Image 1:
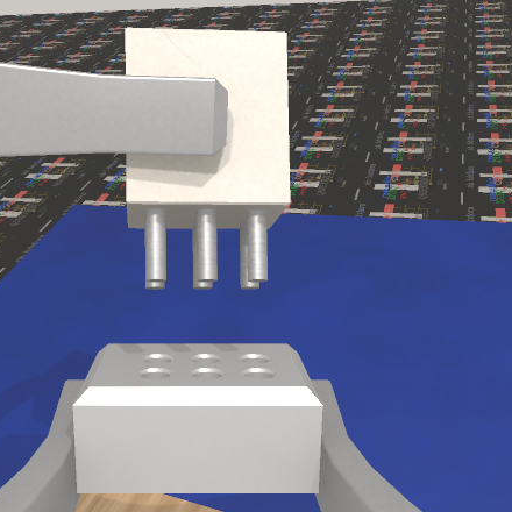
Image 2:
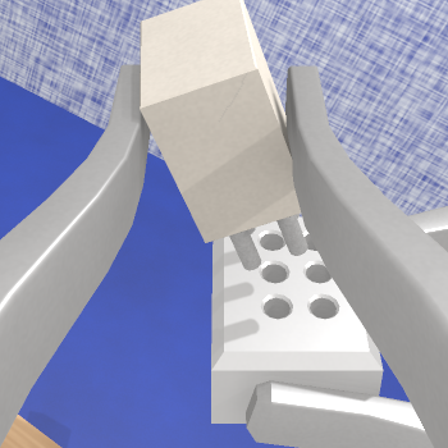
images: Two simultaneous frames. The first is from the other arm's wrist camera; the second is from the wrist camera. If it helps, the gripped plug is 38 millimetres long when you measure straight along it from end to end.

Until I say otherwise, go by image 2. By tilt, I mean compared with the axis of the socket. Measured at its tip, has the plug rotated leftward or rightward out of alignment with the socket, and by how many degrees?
Rightward, 19°
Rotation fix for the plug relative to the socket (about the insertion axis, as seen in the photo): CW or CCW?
CW
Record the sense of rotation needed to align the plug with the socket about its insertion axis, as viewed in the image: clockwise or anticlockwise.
clockwise
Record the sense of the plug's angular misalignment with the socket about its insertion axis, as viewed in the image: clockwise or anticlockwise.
anticlockwise
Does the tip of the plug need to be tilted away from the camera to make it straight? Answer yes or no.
no
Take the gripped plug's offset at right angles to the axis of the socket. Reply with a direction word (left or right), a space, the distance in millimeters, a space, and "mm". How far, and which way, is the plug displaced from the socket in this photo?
left 5.4 mm
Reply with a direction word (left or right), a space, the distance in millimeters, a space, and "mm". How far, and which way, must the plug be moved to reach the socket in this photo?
right 5.4 mm
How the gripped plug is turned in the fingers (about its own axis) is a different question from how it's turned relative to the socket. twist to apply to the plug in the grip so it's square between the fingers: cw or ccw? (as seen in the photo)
cw
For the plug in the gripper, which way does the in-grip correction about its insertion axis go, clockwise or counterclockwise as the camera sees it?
clockwise
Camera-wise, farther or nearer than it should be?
Nearer
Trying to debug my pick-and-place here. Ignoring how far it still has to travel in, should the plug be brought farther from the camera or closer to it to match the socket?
Farther
